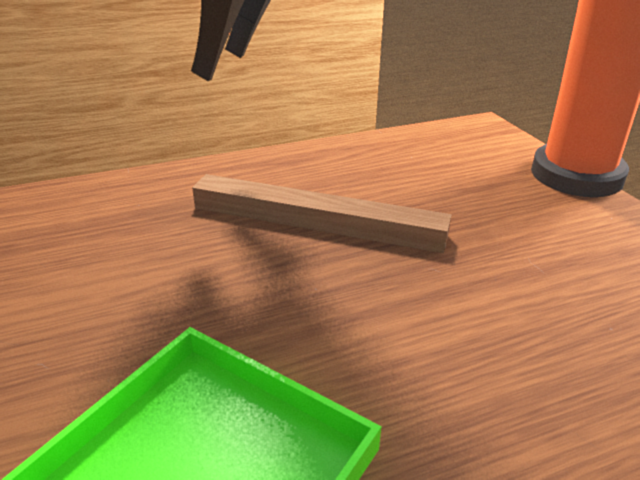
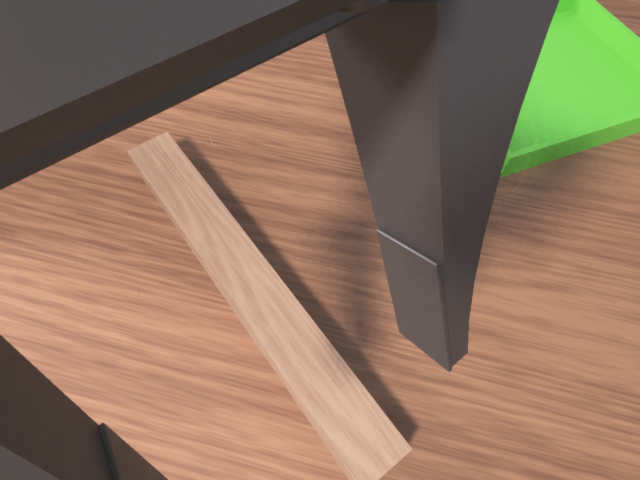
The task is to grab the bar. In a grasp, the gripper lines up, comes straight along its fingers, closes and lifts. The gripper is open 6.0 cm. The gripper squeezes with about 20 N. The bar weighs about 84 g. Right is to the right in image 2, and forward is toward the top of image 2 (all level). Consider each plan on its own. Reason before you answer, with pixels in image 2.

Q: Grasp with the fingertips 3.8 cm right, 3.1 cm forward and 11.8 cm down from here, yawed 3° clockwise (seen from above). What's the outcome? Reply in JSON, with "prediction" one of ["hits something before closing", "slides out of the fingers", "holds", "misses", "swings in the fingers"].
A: Open fingertips: (347, 432) and (441, 359)
Their height above the table: 0.7 cm
Way in: a finger hits the bar at (327, 399).
Answer: {"prediction": "hits something before closing"}

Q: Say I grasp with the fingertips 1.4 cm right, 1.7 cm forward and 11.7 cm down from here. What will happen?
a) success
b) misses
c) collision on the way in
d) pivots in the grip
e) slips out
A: Open fingertips: (297, 469) and (394, 384)
Their height above the table: 0.8 cm
Way in: clear.
The fingers overlap it by 1.9 cm from their tips.
Width at the pads: 2.7 cm
Once gripped, the pads press on it head-on.
Weight: about 84 g
Center of mass: (246, 282)
The pads can hold that.
Answer: a
